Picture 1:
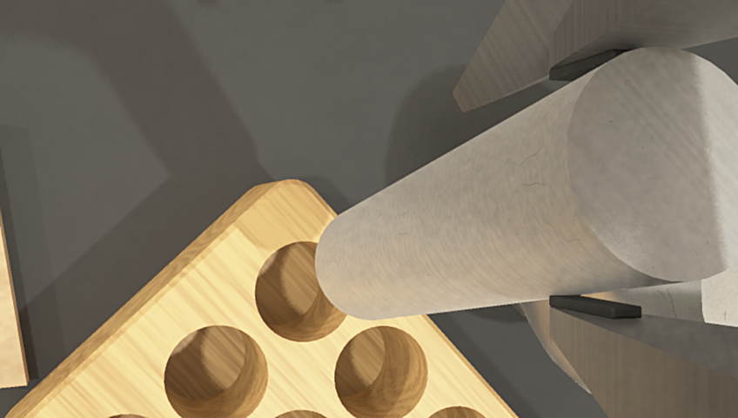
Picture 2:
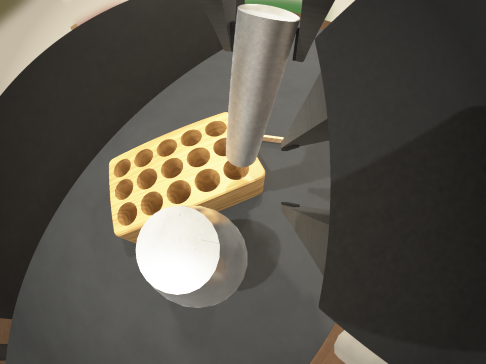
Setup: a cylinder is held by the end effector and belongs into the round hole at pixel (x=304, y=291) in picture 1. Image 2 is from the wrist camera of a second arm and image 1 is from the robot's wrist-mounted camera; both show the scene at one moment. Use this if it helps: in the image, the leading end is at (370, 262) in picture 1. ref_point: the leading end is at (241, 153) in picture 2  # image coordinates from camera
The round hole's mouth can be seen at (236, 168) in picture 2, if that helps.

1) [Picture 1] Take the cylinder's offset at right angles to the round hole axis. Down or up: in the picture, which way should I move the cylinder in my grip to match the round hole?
down
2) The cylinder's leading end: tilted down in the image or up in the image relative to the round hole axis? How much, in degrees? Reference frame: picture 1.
Down, 8.5°
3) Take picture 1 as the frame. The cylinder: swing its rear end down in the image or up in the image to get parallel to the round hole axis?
Down
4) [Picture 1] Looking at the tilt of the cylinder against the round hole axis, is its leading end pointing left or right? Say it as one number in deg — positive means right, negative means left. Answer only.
-0.3
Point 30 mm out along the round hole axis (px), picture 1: (328, 300)
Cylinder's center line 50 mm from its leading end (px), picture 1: (439, 239)
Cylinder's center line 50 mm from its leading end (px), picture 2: (248, 118)
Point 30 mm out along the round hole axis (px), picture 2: (234, 153)
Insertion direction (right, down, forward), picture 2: [0.03, 0.46, 0.89]
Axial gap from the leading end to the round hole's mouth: 45.1 mm
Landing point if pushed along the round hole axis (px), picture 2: (242, 176)
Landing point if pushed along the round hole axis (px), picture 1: (328, 255)
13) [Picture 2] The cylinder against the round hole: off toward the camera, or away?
toward the camera
